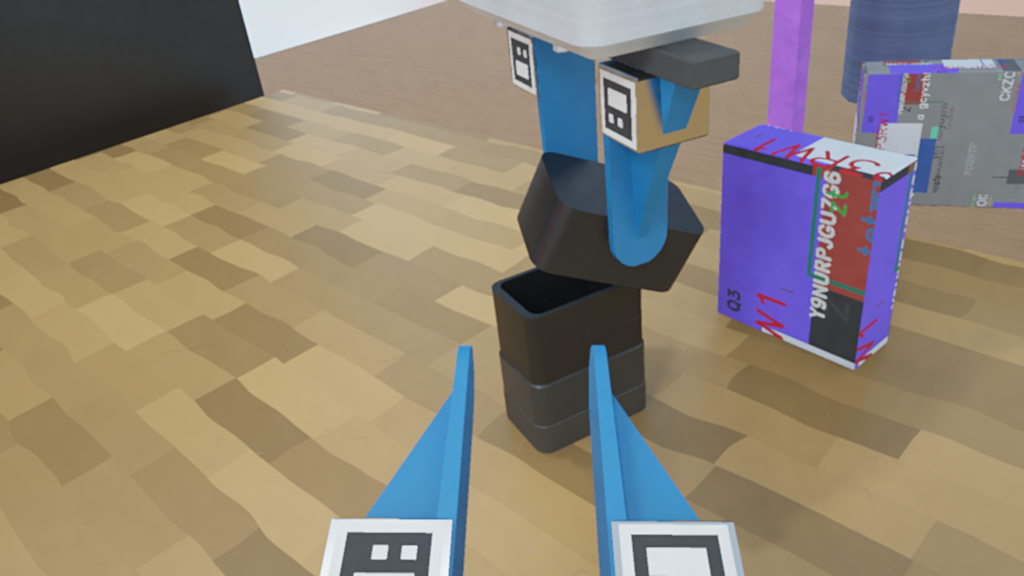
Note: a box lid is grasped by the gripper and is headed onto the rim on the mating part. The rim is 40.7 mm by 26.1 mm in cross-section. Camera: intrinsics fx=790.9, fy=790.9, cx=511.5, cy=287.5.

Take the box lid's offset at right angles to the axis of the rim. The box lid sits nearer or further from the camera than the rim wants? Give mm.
Nearer, 5 mm.
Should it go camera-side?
No.
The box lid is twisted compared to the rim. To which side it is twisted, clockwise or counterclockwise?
Clockwise
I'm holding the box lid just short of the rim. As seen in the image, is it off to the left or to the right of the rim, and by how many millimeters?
To the right, 9 mm
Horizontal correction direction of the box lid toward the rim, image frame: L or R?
L
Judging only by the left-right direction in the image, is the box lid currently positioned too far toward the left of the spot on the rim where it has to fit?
No
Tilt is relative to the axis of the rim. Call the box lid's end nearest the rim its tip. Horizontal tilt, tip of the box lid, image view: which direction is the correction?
Right
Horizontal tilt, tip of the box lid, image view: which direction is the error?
Left
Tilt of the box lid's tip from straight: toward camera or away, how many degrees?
Away, 5°
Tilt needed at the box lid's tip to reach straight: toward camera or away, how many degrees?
Toward, 5°
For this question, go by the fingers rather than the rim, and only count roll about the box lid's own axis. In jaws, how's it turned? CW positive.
+10°
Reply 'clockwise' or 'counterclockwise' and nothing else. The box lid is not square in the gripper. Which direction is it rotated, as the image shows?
clockwise
